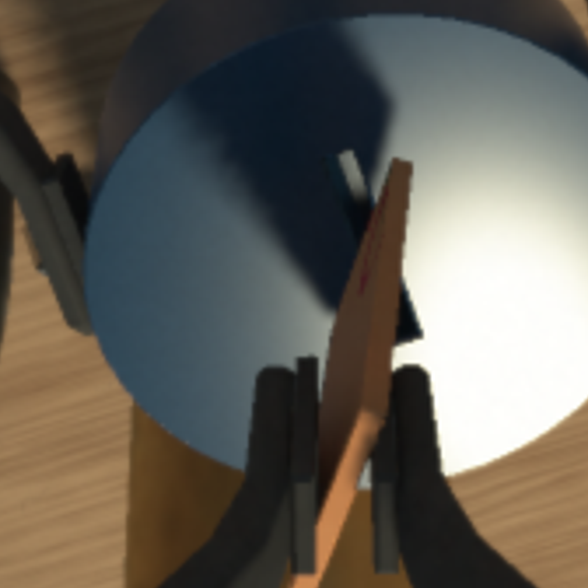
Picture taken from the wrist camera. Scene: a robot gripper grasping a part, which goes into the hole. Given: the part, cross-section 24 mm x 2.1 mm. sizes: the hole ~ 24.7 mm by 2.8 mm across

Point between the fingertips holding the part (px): x=343, y=397
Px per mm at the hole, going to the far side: 7.8
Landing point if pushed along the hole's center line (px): x=367, y=233

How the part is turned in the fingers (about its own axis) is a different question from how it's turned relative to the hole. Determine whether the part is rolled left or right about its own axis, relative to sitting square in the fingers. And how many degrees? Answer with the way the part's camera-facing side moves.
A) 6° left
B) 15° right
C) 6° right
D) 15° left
B
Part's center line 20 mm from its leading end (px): x=349, y=399
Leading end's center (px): x=370, y=249
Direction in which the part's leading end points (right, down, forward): [0.11, -0.49, 0.87]

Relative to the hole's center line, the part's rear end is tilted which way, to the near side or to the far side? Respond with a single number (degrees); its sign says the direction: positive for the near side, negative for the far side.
-2
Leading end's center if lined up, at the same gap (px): x=377, y=267
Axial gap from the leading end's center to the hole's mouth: 3 mm

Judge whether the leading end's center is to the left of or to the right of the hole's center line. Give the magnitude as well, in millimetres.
0 mm

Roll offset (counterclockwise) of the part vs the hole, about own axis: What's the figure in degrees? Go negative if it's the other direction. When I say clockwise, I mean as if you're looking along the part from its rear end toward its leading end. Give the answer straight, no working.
-32

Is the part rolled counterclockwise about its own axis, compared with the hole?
No
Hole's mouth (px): x=374, y=252
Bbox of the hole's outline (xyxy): [325, 153, 420, 343]

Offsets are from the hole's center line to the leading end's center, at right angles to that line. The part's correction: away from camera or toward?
Away from the camera.

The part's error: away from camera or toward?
Toward the camera.
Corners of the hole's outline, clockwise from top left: x=325, y=161, x=352, y=153, x=420, y=335, x=394, y=343
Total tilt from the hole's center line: 12°
